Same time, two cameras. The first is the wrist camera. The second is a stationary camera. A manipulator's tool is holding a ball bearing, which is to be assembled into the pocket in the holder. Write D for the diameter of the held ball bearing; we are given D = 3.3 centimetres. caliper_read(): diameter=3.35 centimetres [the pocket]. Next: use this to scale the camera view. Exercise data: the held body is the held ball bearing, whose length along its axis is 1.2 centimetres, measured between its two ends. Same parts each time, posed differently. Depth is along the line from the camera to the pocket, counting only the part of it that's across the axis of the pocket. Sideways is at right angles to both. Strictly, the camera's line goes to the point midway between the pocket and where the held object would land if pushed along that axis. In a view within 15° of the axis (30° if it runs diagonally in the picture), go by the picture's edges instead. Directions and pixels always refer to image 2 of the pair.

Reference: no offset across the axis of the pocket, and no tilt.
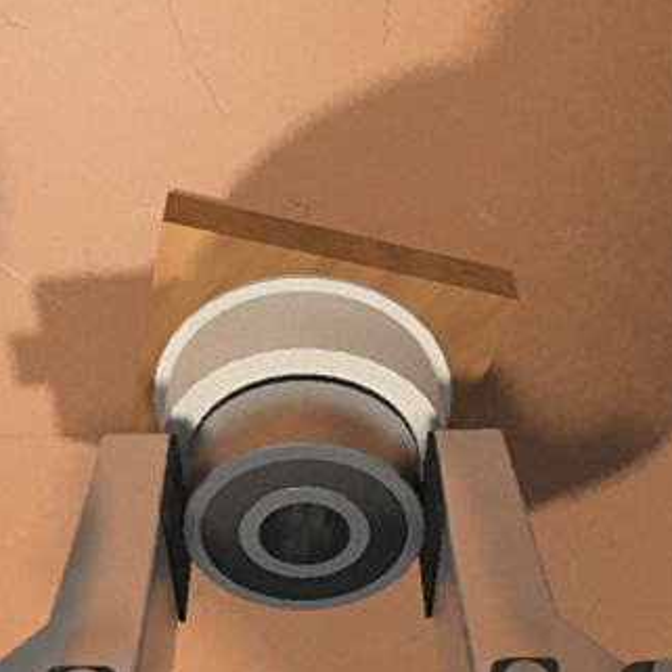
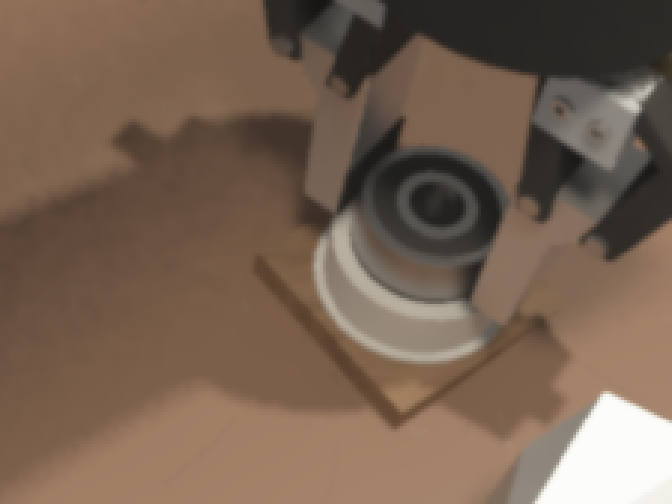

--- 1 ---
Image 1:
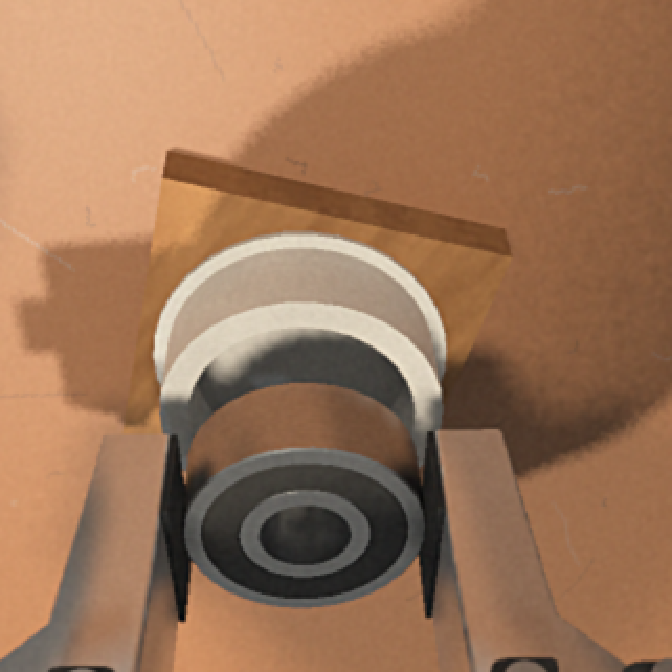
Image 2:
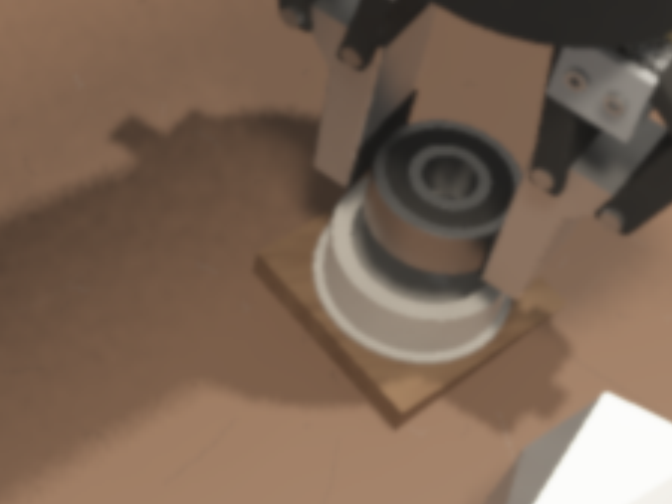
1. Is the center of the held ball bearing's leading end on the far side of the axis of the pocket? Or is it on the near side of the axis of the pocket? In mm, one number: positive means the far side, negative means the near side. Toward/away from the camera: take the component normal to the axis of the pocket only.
2.2

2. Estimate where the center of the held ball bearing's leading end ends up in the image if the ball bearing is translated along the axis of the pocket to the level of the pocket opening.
(430, 234)

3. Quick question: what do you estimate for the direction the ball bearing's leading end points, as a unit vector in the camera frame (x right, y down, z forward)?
[-0.12, 0.63, 0.76]

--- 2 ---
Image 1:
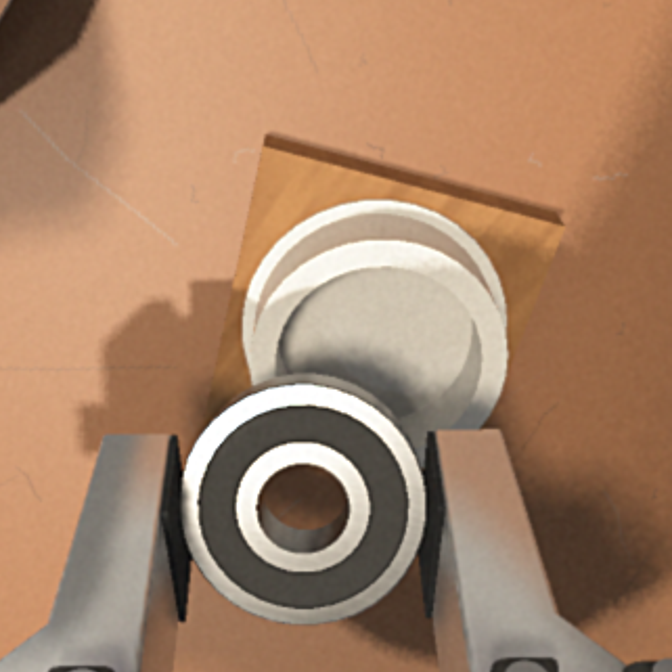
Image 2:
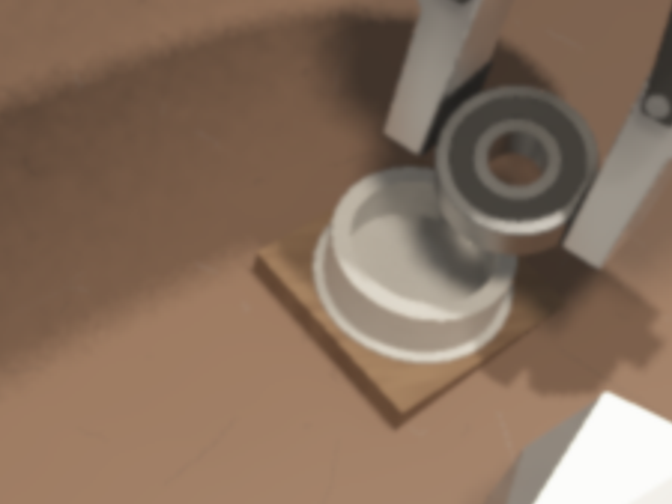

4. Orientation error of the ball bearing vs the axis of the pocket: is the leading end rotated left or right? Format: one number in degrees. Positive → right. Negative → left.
5

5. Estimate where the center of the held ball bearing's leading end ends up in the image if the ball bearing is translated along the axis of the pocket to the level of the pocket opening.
(486, 249)

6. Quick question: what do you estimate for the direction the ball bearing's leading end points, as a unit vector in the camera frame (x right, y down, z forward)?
[0.08, 0.37, 0.93]
